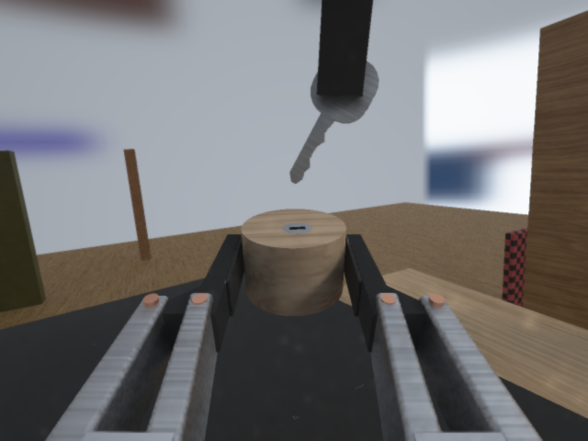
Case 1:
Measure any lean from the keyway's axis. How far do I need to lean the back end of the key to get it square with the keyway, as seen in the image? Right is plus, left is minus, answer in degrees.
-29°
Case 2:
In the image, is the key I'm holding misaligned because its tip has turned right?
No
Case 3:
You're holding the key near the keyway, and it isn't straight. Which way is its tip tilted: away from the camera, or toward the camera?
toward
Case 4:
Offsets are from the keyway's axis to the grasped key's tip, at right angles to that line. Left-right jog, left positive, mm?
-1.4 mm
